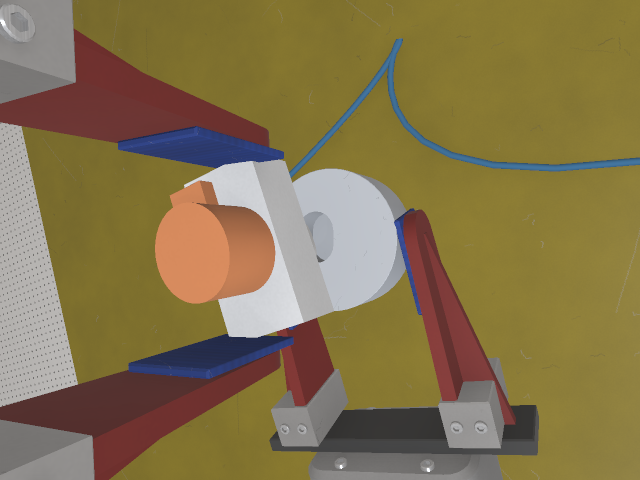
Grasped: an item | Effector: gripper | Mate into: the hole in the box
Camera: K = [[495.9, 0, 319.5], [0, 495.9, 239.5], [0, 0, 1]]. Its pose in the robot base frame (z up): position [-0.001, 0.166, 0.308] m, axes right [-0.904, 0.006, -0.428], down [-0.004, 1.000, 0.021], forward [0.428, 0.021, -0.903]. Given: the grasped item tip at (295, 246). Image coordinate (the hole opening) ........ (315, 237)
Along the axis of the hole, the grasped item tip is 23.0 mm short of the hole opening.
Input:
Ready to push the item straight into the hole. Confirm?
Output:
Not yet. Roll the item 18.3 deg clockwise, as seen from its tail end. Shift the item 2.9 mm up in the image and 4.2 mm away from the camera. Then guide it straight in.

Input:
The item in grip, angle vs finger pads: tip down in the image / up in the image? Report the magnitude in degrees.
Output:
up, 0.3 deg

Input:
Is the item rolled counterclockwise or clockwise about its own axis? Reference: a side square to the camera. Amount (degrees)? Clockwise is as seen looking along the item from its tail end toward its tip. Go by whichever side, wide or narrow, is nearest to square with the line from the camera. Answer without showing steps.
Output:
counterclockwise, 16.2 deg

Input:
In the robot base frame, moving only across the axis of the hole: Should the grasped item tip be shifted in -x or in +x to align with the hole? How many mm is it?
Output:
+x, 4.3 mm

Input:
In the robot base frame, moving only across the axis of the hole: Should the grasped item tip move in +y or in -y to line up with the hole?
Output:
-y

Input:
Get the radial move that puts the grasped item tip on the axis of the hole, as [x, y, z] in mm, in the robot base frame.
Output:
[4.3, -2.7, 0.0]

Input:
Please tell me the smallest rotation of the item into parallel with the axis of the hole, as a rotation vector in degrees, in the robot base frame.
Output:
[0, 1, 0]

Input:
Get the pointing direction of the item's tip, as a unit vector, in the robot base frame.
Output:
[0.01, 0.00, -1.00]

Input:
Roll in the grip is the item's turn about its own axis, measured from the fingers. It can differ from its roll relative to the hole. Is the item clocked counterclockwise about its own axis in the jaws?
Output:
yes
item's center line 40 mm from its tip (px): (217, 251)
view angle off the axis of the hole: 25.9 deg
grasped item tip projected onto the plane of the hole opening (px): (326, 244)
